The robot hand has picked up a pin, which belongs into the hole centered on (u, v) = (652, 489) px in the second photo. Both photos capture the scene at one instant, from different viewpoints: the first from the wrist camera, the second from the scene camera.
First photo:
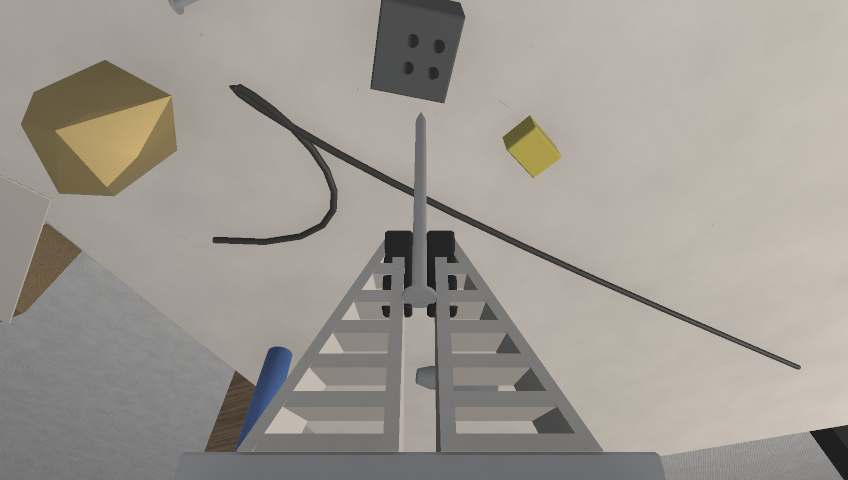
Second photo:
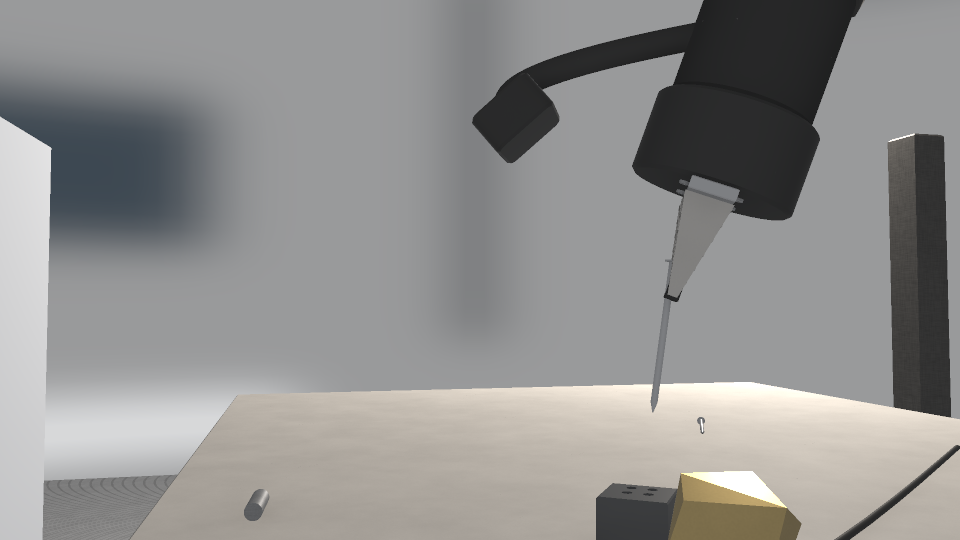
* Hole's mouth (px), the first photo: (432, 73)
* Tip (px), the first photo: (421, 112)
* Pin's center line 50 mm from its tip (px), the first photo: (420, 211)
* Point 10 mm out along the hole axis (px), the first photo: (433, 81)
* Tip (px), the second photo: (652, 412)
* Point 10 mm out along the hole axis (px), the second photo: (652, 470)
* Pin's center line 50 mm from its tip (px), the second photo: (665, 315)
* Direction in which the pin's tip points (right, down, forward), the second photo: [-0.13, 0.99, -0.01]
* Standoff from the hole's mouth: 40.4 mm
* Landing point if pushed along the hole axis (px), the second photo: (653, 492)
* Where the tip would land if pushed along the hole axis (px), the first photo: (420, 74)
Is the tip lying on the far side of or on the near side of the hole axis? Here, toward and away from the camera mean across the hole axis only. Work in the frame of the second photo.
Near side
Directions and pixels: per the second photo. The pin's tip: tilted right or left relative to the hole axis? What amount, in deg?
Left, 8°
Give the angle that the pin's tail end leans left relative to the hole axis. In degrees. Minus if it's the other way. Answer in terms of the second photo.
-8
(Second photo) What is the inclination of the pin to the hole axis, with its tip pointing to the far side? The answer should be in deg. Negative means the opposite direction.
0
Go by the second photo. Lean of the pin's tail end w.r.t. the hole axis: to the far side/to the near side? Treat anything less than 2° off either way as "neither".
neither
